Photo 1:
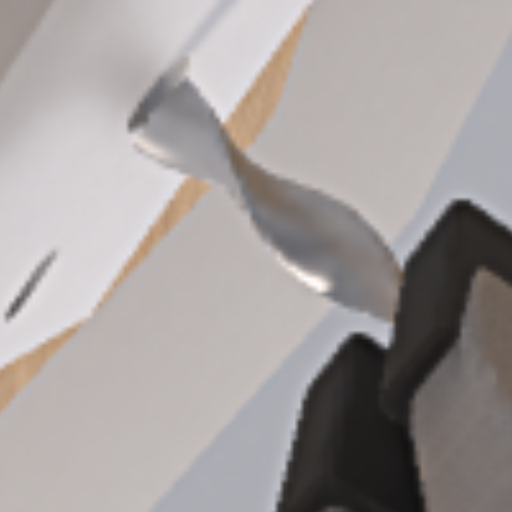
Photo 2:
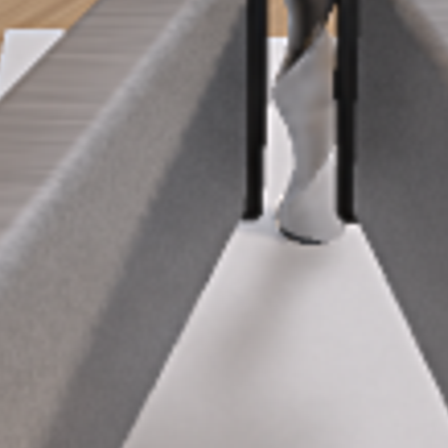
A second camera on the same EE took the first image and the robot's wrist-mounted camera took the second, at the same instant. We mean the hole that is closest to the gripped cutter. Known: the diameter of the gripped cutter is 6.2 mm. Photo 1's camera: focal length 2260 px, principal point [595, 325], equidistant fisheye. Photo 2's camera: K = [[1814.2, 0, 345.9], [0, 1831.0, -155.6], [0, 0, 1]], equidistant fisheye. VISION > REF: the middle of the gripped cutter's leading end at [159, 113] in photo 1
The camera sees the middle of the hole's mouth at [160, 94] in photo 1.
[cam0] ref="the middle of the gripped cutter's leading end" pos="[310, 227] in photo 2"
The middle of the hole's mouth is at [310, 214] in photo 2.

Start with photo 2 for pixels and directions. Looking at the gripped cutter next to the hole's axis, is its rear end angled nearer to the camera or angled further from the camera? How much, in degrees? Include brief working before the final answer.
If it were straight, the gripped cutter would be seen about 41° from end-on
It's seen about 41° from end-on
Its rear end leans 41 - 41 = 0°
=> 0 degrees

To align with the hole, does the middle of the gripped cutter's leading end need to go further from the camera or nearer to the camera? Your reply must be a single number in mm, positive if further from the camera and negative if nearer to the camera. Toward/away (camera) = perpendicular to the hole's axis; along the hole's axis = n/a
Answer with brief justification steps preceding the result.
Photo 2: leading end at [310, 227], hole at [310, 214]
Photo 1: leading end at [159, 113], hole at [160, 94]
Let g be the gap along the axis, d the offset away from photo 2's camera, and s the offset to the right in photo 2
s ≈ 0.0 mm
In photo 2 it looks -1.1 mm out along the axis: 0.66 g + 0.75 d = -1.1
In photo 1 it looks 0.8 mm out along the axis: 0.98 g + 0.2 d + 0.08 s = 0.8
Solving: g = 1.4 mm, d = -2.7 mm
=> 2.7
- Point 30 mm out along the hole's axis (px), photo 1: [488, 365]
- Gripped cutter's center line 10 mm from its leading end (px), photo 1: [270, 200]
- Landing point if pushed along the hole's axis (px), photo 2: [310, 237]
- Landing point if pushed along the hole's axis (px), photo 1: [145, 100]

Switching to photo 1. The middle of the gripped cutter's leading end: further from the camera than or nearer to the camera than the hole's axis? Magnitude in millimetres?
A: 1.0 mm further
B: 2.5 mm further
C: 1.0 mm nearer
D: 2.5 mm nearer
D

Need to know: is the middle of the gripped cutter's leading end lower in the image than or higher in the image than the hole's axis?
Lower
